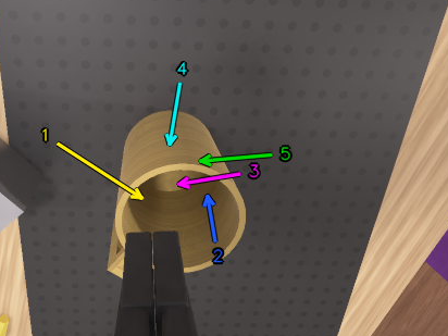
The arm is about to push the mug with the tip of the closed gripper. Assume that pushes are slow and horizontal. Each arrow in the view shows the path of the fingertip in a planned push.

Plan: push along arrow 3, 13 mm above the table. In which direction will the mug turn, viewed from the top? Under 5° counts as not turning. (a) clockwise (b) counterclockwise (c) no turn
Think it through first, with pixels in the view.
The push goes from (239, 174) to (179, 184).
In the view, it goes mostly left.
The center of mass is at (167, 183). Projected to the push's height, it's at (165, 166).
The push's line passes below the center of mass.
Pushing left, below the center of mass, turns it clockwise.
Answer: a
